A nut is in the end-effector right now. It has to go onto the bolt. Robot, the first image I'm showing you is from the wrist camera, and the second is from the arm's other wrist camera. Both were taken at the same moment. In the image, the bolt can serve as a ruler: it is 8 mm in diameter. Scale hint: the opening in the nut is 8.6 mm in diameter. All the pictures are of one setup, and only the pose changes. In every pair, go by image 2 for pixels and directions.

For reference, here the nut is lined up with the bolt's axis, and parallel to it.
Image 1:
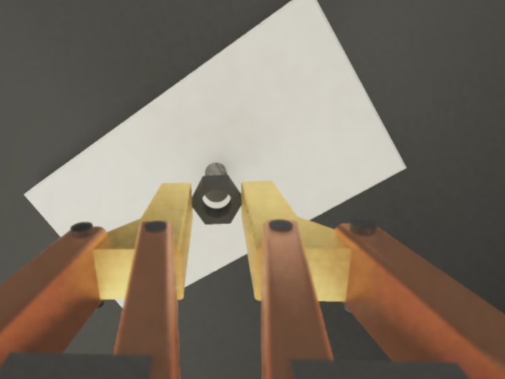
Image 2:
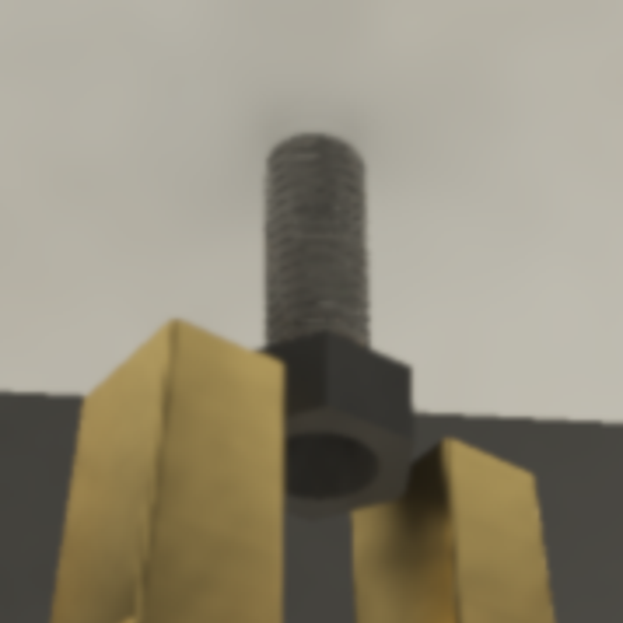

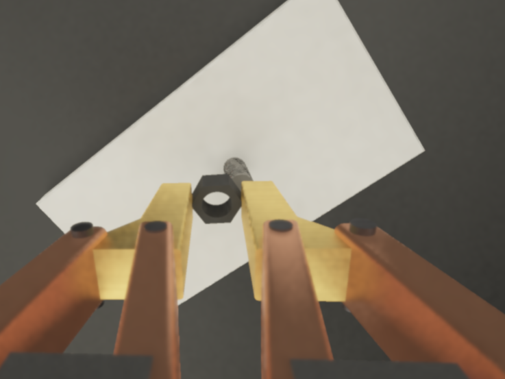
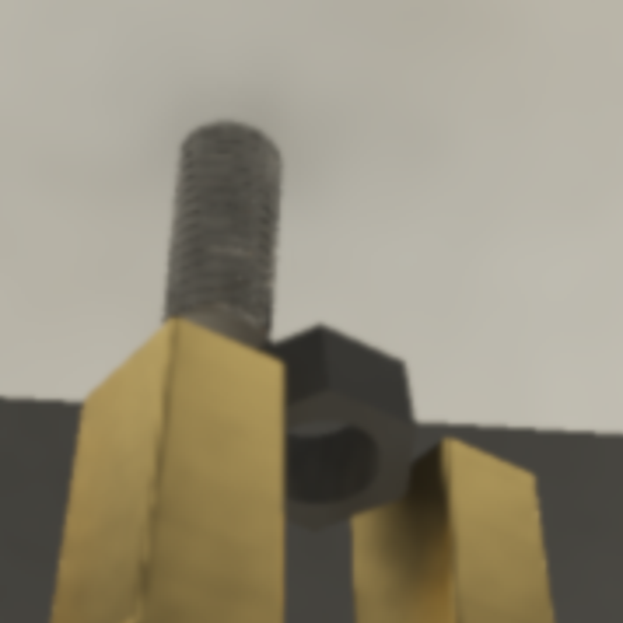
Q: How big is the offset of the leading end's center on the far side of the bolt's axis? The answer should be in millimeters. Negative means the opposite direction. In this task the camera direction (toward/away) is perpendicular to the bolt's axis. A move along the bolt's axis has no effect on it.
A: 3
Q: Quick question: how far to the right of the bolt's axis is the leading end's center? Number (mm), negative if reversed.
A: 7

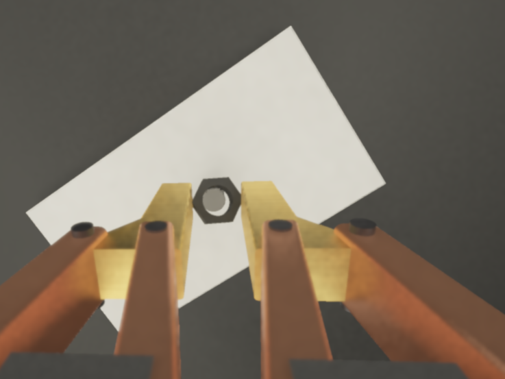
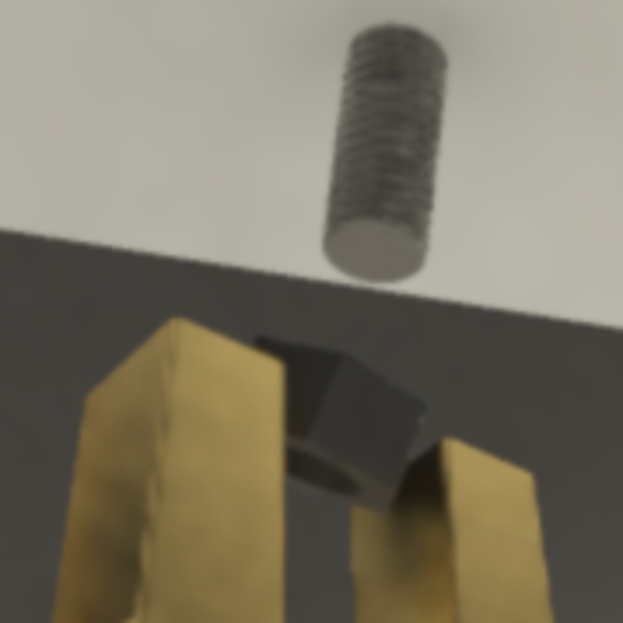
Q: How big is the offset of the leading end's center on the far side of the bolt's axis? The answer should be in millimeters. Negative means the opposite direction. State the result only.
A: 2
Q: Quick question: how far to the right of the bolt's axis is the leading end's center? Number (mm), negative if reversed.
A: -1

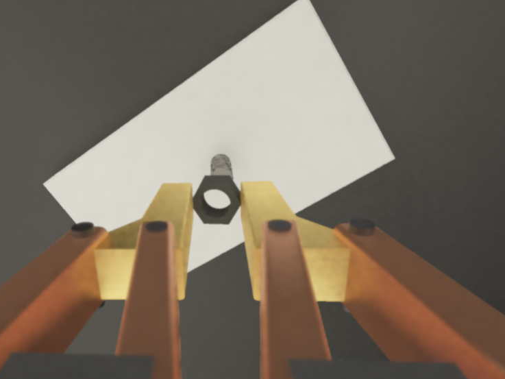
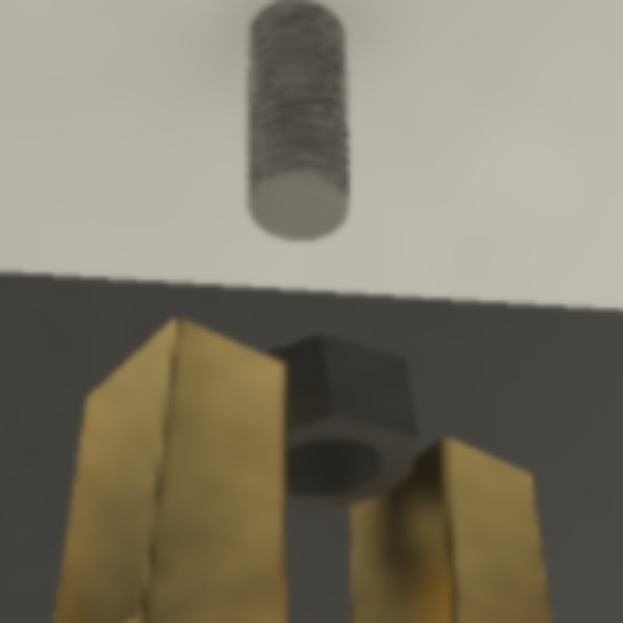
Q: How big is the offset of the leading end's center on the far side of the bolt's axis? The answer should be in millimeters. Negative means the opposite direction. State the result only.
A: 1
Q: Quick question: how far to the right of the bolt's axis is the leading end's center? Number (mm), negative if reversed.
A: 1

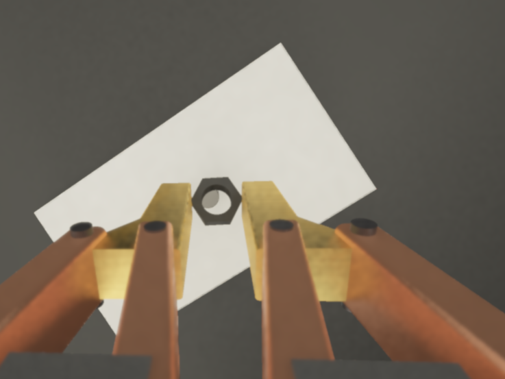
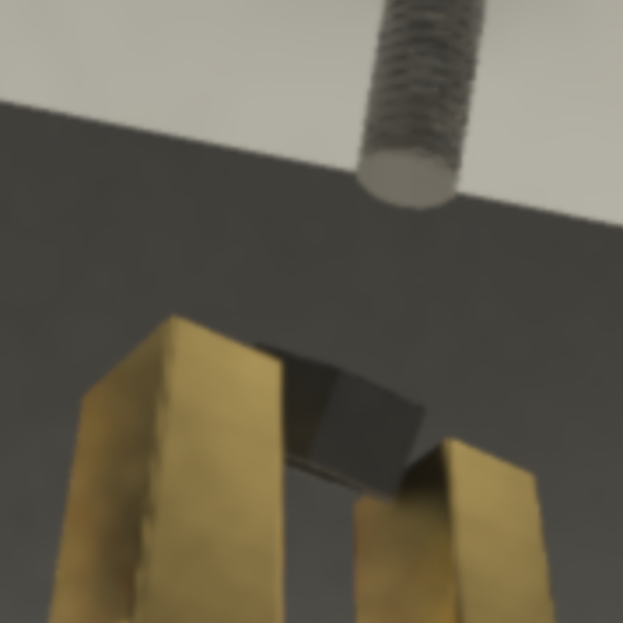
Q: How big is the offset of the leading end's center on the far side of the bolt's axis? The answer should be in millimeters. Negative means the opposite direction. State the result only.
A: -1
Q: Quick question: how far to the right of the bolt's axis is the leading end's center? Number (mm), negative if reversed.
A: -2
